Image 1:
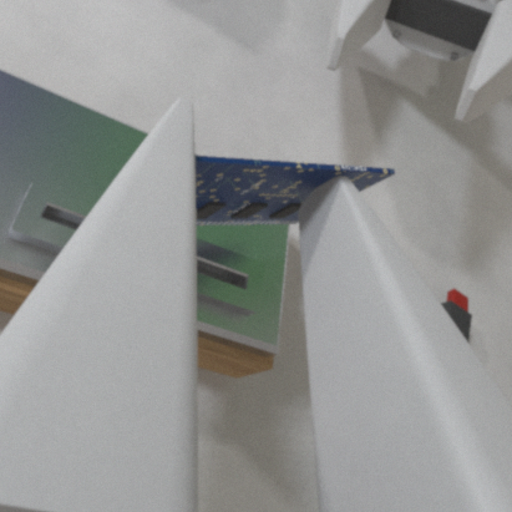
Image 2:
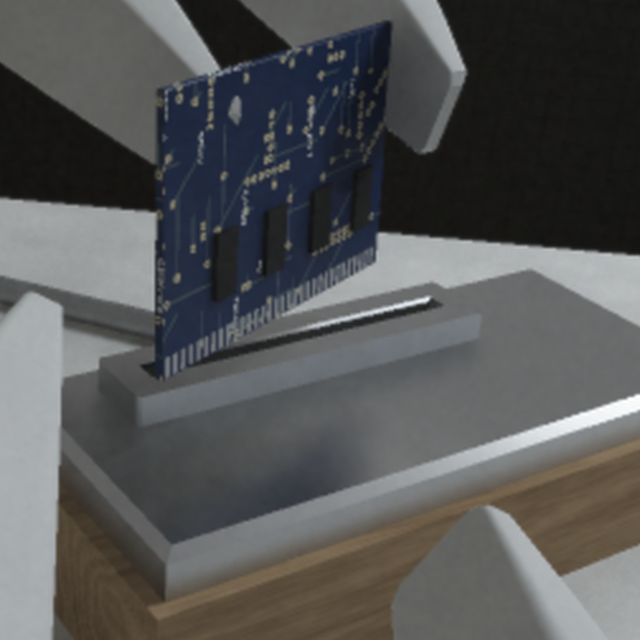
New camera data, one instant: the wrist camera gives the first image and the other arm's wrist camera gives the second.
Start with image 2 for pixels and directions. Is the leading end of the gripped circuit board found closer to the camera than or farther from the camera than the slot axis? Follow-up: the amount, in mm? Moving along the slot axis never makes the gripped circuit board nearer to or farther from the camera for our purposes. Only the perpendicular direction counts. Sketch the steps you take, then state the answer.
Image 2: leading end at [276, 315], slot at [301, 333]
Image 1: leading end at [212, 222], slot at [152, 248]
Let g be the gap along the axis, d the offset away from image 2's camera, and s the offset to the right in image 2
s ≈ -5.0 mm
In image 2 it looks 2.9 mm out along the axis: 0.9 g + 0.45 d = 2.9
In image 1 it looks 18.8 mm out along the axis: 0.46 g - 0.89 d - 0.02 s = 18.8
Solving: g = 10.9 mm, d = -15.4 mm
Answer: closer, 15.4 mm

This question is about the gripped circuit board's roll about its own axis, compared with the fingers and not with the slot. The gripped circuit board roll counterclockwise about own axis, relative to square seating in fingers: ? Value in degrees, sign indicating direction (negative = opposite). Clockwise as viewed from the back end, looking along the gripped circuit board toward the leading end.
+21

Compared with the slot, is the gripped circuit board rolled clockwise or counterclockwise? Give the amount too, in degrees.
counterclockwise, 21°

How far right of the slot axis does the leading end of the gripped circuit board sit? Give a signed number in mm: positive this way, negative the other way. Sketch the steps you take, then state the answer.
Leading end at [276, 315], slot at [301, 333]
Gap along the axis ≈ 11.0 mm
Pushed straight in, it lands at [272, 368]
Its miss has a component of 26.5 px left
Scale that way ≈ 5.32 px/mm
Offset = 26.5 / 5.32 = 5.0 mm
Answer: -5.0

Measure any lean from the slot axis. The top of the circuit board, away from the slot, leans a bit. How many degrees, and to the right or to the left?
2° to the left

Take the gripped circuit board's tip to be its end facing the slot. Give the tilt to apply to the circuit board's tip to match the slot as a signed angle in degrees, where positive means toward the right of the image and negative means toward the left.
-2°

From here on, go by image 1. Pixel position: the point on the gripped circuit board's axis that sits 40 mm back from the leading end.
[285, 177]

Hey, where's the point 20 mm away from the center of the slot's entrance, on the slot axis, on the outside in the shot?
[180, 227]

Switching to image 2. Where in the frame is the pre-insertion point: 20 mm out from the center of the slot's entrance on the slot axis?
[309, 238]

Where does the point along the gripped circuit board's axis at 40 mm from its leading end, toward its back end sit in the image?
[285, 100]

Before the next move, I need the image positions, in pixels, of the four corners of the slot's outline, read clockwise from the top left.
[143, 366], [429, 298], [441, 305], [153, 374]

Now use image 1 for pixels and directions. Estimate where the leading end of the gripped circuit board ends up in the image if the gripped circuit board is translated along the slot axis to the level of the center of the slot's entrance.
[196, 233]

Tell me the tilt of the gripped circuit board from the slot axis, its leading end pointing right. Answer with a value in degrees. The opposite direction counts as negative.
-1
